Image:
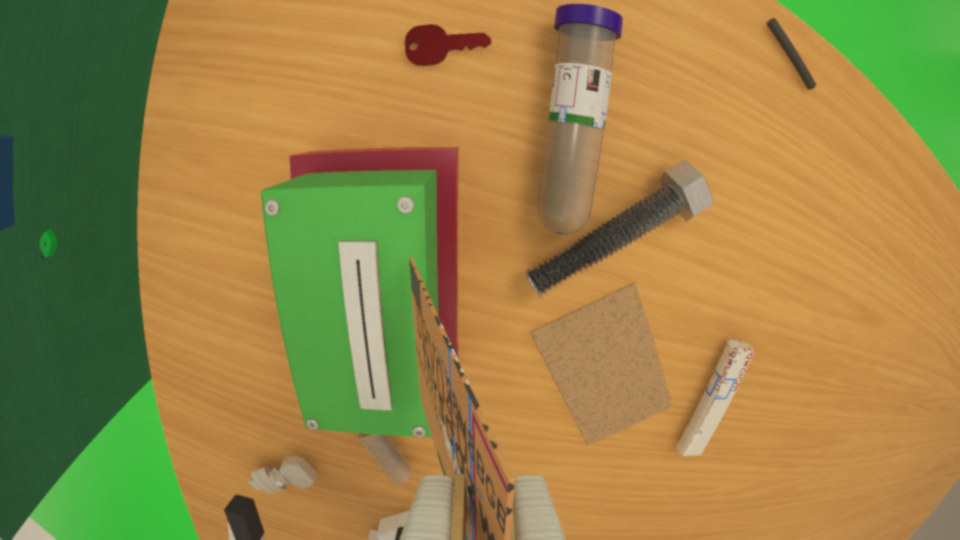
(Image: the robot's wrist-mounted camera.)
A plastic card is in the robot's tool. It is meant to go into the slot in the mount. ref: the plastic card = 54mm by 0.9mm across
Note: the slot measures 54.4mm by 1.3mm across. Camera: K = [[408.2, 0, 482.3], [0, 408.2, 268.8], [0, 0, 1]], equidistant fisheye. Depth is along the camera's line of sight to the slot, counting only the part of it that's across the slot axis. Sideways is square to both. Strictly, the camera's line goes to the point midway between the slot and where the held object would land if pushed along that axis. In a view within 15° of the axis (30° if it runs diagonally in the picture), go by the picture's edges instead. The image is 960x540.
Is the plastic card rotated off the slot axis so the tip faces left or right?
Left

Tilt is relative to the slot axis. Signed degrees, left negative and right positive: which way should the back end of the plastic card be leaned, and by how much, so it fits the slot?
-15°

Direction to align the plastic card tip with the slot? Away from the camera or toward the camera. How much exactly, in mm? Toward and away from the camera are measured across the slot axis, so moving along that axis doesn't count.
Away, 8 mm

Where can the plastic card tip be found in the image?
[416, 334]

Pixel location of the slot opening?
[365, 335]

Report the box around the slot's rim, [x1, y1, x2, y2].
[356, 262, 375, 396]

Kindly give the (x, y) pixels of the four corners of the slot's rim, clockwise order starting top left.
[356, 262], [359, 262], [375, 396], [372, 396]

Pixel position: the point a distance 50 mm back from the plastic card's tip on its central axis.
[451, 439]

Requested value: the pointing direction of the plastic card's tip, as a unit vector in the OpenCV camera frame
[-0.29, -0.34, 0.89]

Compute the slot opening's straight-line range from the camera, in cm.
14.1 cm

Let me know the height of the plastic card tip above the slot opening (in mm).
2 mm

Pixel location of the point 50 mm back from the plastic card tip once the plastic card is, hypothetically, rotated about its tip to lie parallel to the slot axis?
[391, 442]

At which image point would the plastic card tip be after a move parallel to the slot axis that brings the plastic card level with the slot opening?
[416, 332]
